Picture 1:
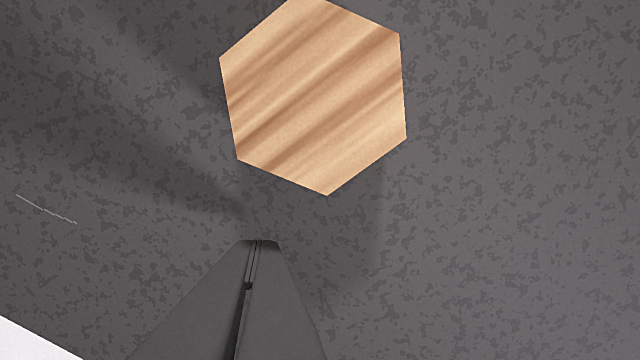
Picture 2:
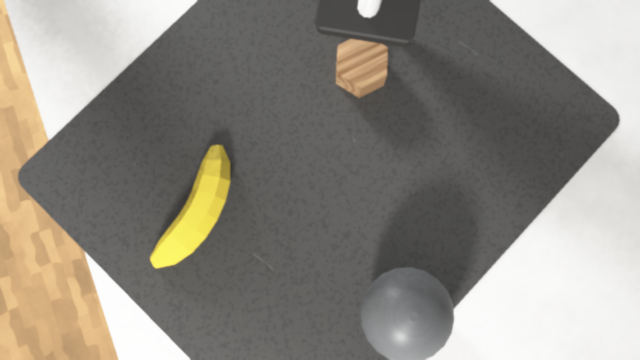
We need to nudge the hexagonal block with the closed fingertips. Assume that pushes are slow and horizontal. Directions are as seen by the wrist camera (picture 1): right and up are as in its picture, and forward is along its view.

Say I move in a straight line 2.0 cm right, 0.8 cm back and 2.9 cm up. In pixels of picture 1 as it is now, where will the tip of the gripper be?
(320, 152)

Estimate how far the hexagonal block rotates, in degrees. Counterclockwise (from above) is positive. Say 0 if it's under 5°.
13

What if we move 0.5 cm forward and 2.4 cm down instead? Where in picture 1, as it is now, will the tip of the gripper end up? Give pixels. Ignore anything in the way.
(260, 311)
